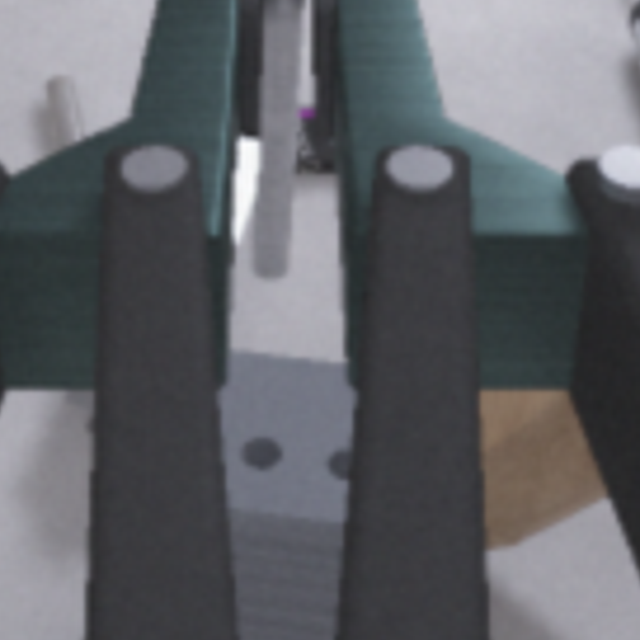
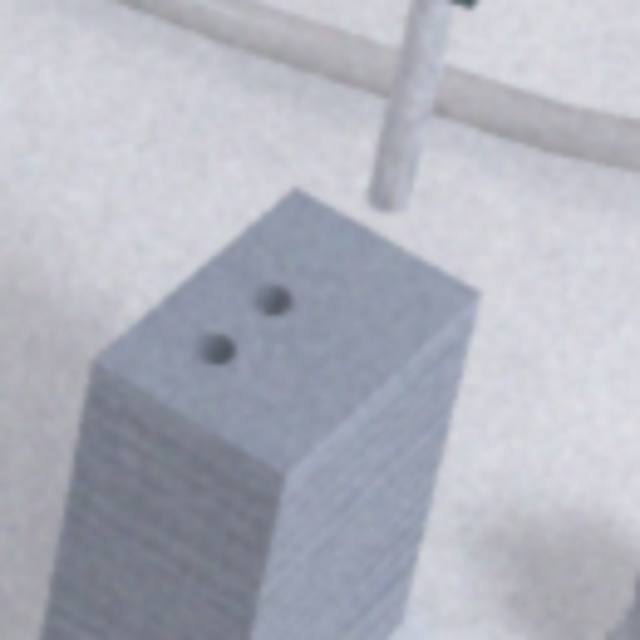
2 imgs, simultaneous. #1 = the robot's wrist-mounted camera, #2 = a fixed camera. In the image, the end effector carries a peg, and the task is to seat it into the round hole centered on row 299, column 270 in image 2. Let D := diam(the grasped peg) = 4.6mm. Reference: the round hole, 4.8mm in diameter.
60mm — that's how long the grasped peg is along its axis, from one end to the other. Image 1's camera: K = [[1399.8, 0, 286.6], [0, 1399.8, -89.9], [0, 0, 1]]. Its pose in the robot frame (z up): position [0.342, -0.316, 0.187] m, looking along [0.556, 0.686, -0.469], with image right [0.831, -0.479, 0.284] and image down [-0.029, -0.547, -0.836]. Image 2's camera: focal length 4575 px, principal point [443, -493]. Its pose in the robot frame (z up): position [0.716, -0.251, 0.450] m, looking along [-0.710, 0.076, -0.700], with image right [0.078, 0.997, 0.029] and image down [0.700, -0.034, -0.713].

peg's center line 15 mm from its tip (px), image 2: [413, 88]
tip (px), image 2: [387, 199]
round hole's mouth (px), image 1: [261, 453]
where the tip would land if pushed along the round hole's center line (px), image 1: [267, 387]

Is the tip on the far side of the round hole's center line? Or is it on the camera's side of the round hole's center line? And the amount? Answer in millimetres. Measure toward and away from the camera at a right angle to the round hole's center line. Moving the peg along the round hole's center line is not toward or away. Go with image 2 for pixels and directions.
camera's side, 3.7 mm
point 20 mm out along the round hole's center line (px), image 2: [300, 153]
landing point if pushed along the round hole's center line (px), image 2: [355, 341]
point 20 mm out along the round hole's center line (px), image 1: [264, 326]

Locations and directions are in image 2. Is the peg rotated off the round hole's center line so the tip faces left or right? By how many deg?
0°
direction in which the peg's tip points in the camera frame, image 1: [-0.05, 0.90, 0.44]
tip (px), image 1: [269, 267]
